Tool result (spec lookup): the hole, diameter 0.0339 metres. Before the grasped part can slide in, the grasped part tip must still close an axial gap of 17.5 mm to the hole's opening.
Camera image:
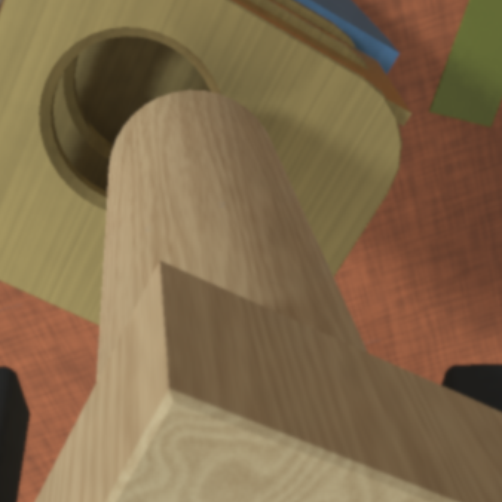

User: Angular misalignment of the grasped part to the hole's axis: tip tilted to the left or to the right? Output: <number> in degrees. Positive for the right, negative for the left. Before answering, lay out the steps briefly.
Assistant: Tip at (194, 176)
50 mm back along its center line: (215, 290)
If it were straight, that would be at (182, 290)
The difference has a component of 32.1 px to the right
At about 7.06 px/mm, that's 32.1 / 7.06 = 4.5 mm
Its tail end leans asin(4.5 / 50) = 5° that way, so its tip points to the left
Final answer: -5

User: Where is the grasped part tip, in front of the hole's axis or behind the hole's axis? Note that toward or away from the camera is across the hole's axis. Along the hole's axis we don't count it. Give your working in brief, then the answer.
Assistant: Tip at (194, 176), hole at (133, 126)
Gap along the axis ≈ 17.5 mm
Pushed straight in, it lands at (197, 149)
Its miss has a component of 6.3 px away from the viewer
Scale that way ≈ 4.87 px/mm
Offset = 6.3 / 4.87 = 1.3 mm
Final answer: Behind

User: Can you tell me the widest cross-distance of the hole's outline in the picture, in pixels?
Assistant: 174 px

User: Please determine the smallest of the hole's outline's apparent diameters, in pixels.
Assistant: 162 px

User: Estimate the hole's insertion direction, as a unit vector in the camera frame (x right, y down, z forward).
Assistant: [-0.02, -0.54, 0.84]

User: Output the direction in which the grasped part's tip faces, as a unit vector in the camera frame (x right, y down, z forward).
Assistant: [-0.11, -0.53, 0.84]

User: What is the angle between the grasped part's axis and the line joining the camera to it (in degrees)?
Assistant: 19°

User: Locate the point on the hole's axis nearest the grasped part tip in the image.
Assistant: (125, 152)

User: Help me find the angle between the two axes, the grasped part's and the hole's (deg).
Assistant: 5°
